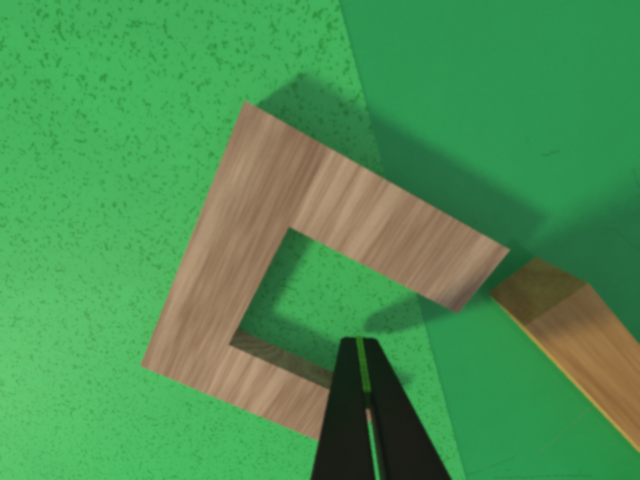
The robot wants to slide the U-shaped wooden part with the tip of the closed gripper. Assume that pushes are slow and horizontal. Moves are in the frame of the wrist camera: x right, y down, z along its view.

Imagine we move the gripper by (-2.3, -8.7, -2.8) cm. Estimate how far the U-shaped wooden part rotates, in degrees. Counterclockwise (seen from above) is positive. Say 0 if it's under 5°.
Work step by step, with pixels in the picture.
The push goes from (358, 343) to (298, 97).
In the picture, it goes mostly up.
The center of mass is at (289, 298).
The push's line passes right of the center of mass.
Pushing up, right of the center of mass, turns it counterclockwise.
Answer: 30
